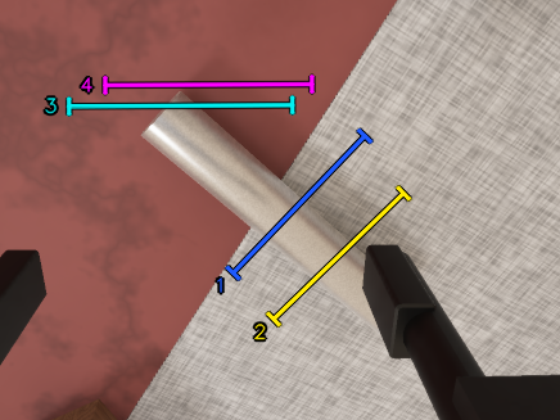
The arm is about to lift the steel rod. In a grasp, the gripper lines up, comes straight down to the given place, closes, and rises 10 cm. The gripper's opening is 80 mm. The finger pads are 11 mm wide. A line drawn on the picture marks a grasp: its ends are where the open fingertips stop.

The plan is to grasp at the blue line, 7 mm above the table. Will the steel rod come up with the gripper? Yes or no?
Yes
